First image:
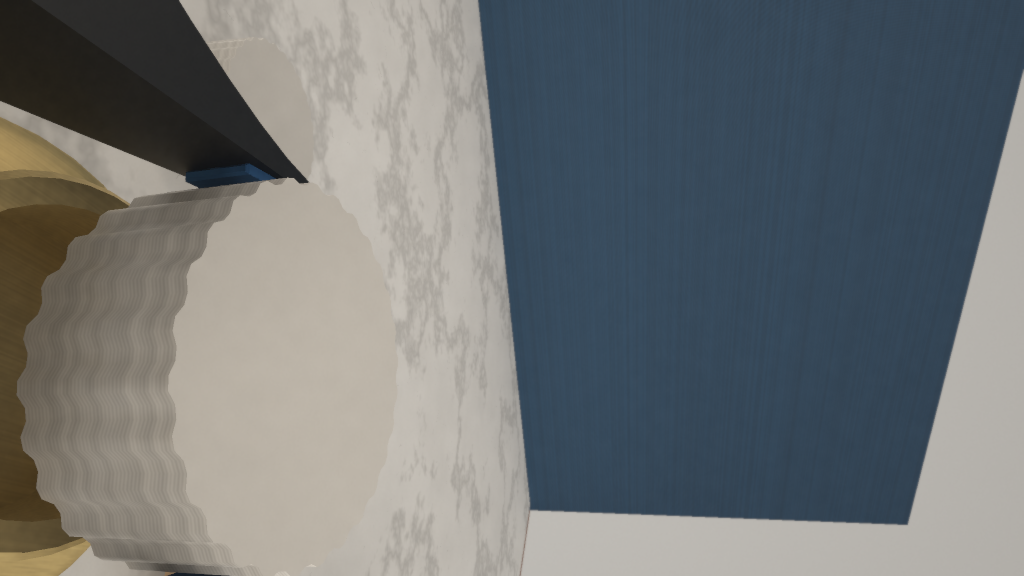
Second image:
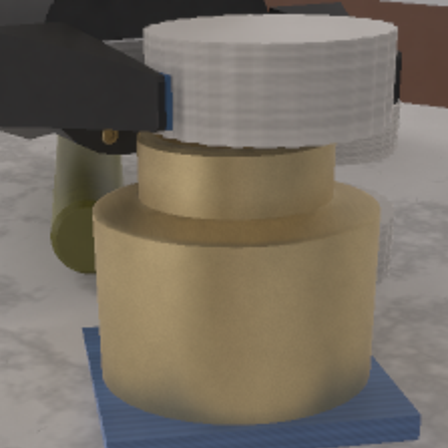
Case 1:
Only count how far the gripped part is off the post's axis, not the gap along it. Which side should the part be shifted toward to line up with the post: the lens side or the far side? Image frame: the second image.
the far side
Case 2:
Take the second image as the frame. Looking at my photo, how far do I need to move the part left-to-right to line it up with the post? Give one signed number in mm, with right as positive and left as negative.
-7.8 mm
